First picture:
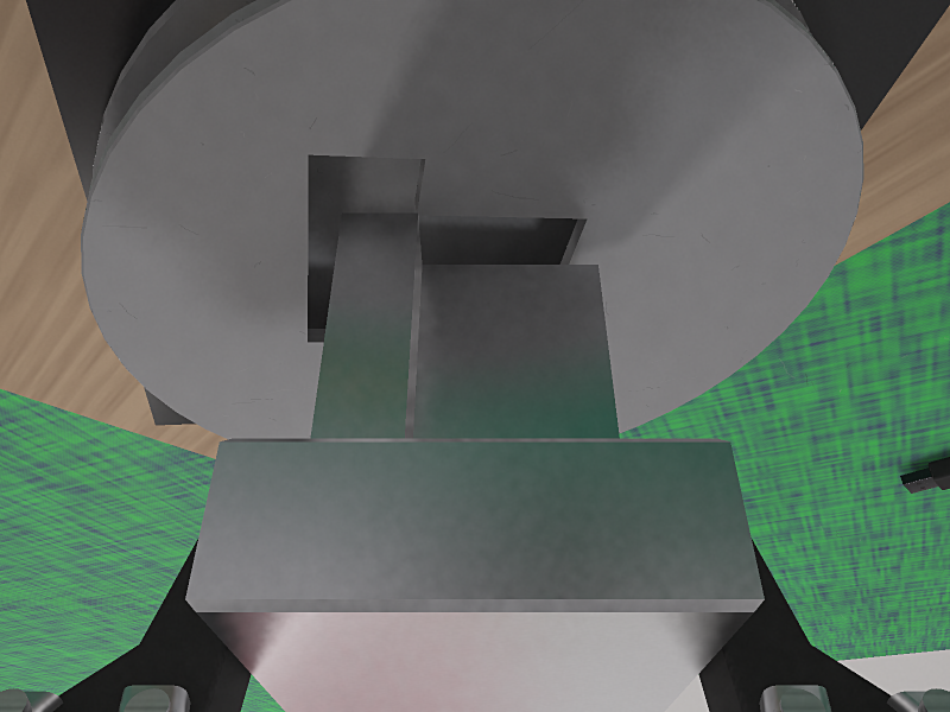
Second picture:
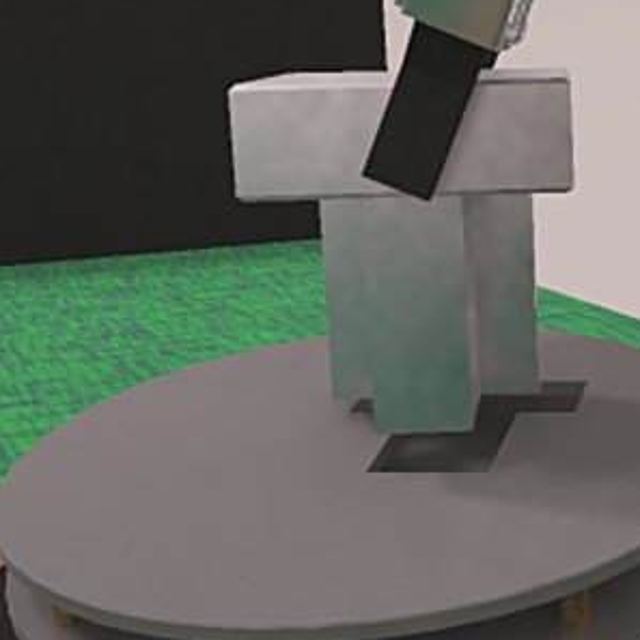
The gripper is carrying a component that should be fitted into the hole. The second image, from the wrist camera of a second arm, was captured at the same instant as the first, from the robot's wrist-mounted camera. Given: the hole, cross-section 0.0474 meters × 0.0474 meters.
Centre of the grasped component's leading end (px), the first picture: [475, 298]
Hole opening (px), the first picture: [443, 262]
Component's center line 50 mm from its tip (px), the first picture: [475, 569]
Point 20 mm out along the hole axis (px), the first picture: [458, 354]
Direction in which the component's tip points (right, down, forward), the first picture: [0.00, -0.81, 0.58]
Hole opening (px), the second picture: [455, 423]
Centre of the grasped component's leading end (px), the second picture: [432, 406]
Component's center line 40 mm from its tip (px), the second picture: [422, 206]
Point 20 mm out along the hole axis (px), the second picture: [446, 330]
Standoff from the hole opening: 6.0 mm
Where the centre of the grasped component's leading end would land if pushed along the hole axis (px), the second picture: [435, 433]
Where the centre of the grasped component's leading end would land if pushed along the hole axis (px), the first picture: [470, 272]
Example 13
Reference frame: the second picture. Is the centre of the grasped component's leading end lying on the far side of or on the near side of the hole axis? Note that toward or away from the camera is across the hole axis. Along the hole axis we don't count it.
Near side
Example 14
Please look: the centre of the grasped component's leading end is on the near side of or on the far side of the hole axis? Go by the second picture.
Near side
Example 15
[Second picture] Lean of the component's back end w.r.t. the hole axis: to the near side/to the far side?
Far side
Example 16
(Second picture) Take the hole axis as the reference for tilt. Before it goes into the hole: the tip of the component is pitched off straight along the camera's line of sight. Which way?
Toward the lens
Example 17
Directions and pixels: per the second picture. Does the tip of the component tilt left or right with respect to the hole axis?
Left
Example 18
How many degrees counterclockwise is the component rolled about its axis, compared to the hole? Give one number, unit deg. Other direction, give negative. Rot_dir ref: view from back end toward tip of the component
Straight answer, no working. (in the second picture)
9.9
